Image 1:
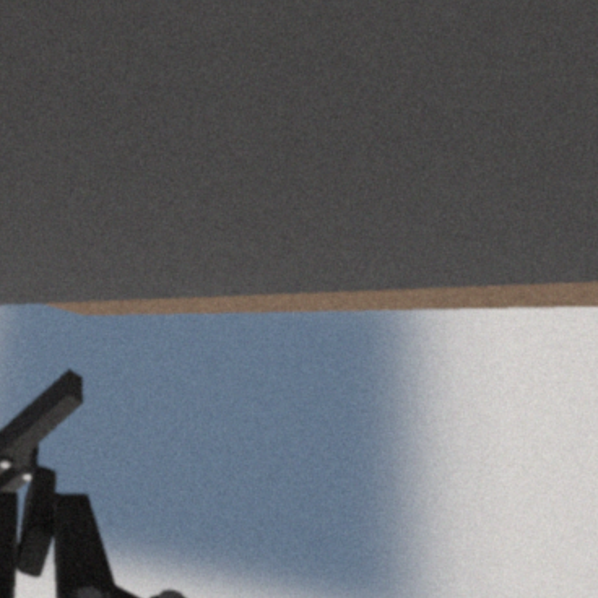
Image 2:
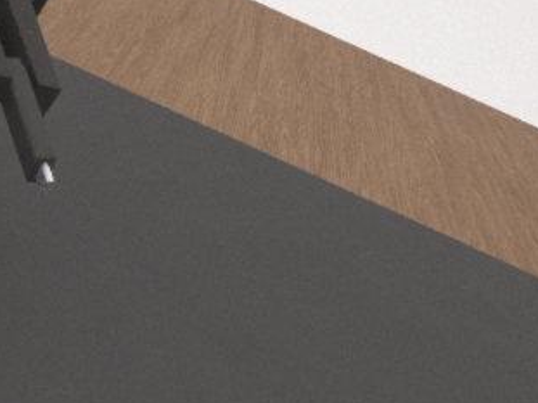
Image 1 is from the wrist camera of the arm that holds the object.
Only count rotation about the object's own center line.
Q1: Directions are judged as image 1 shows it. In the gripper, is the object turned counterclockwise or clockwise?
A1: Clockwise
